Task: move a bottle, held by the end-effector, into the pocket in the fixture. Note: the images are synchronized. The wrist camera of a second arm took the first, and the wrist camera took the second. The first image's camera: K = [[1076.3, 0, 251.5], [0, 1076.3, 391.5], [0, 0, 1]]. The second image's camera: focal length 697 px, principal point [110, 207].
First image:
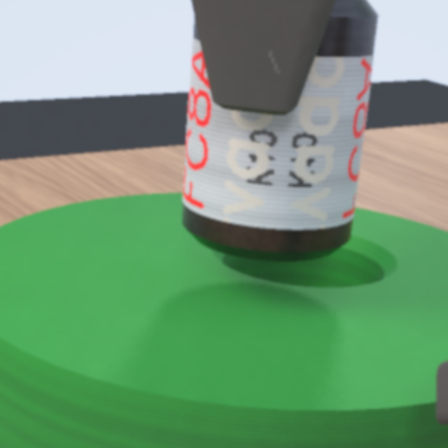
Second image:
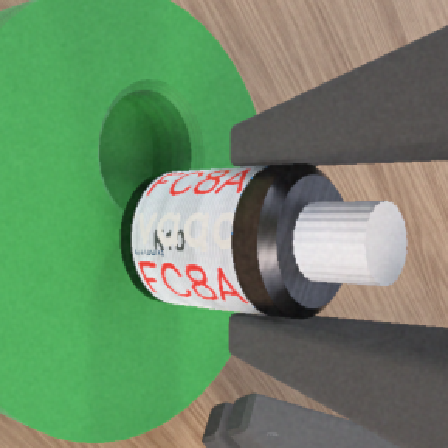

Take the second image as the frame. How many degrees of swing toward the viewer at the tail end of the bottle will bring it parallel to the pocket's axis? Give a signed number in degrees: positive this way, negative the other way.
0
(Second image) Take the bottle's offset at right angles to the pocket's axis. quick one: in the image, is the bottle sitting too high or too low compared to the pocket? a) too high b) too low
b
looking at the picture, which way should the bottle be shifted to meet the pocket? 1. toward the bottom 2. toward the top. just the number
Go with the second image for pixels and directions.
2
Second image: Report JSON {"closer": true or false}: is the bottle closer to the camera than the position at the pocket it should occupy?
{"closer": true}
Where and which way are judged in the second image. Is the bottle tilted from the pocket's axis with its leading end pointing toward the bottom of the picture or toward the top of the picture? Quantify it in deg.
down, 2°
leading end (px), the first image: [265, 240]
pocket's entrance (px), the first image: [304, 254]
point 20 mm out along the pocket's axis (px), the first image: [316, 134]
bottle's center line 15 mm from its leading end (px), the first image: [274, 140]
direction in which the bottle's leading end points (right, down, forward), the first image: [-0.08, 0.91, 0.40]
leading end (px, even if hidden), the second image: [160, 236]
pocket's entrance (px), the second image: [154, 154]
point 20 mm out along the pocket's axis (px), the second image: [228, 151]
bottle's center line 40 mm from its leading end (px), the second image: [341, 242]
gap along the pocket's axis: 7.1 mm
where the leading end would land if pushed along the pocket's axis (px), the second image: [136, 234]
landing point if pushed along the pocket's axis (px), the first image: [261, 284]
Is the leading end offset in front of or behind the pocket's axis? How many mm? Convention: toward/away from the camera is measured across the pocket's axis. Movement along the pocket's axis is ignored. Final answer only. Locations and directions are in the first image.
in front, 16.4 mm
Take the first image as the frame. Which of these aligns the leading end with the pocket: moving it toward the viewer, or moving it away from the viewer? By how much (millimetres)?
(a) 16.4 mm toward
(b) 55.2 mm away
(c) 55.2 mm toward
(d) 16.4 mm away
d
